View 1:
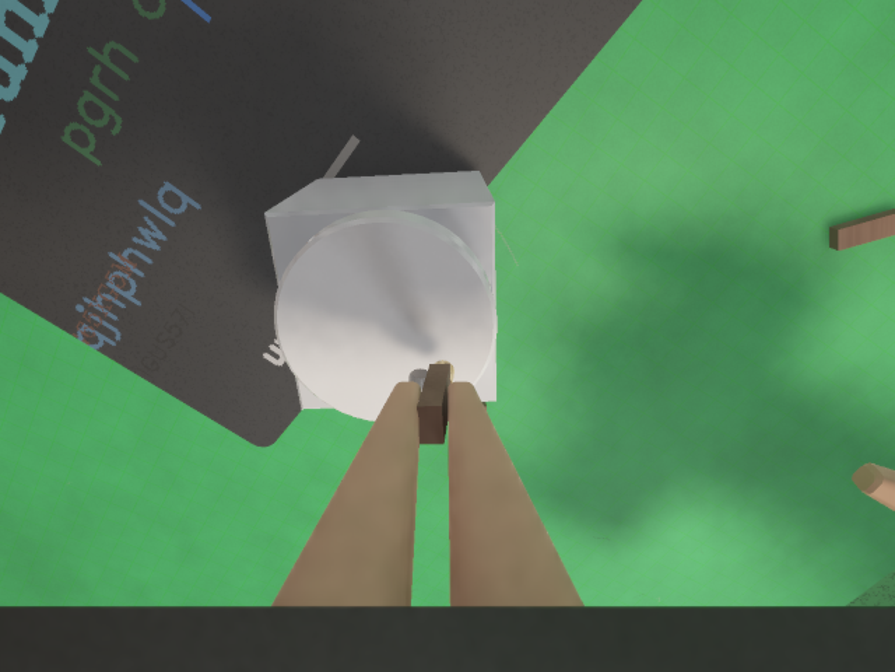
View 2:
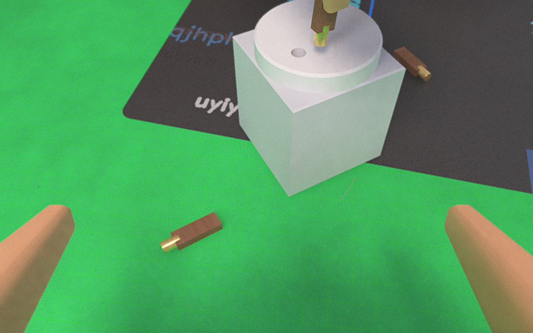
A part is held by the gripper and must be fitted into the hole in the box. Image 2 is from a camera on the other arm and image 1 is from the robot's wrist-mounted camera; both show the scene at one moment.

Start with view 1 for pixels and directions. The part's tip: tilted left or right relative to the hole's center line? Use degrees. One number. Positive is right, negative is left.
+5.0
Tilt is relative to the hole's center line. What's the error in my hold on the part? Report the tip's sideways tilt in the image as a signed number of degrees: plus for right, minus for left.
5.0°
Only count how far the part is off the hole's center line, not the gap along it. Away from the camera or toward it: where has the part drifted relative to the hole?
Toward it
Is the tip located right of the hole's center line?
yes
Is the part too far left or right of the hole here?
right
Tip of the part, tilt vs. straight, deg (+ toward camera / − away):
-6.9°
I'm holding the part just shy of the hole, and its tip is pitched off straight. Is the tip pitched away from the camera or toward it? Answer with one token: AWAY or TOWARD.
AWAY
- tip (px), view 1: (443, 370)
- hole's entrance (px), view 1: (420, 379)
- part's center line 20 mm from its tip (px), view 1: (436, 400)
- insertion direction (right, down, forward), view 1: [0.00, -0.41, 0.91]
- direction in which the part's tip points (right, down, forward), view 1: [0.08, -0.29, 0.95]
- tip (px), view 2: (320, 43)
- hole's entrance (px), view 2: (298, 52)
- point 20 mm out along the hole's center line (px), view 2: (300, 15)
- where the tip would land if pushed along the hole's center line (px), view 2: (318, 56)
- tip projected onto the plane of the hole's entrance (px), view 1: (443, 357)
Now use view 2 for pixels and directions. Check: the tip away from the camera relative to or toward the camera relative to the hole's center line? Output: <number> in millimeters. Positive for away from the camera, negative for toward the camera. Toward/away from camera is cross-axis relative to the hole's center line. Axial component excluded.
-2
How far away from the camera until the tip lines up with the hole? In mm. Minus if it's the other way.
+2
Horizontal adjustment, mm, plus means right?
-10 mm
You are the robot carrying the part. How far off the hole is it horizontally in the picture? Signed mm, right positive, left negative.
+10 mm
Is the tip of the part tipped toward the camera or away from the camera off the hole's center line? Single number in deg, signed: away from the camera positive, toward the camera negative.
-7.8
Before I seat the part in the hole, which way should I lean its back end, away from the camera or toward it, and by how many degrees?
Toward the camera, by 7.8 degrees.
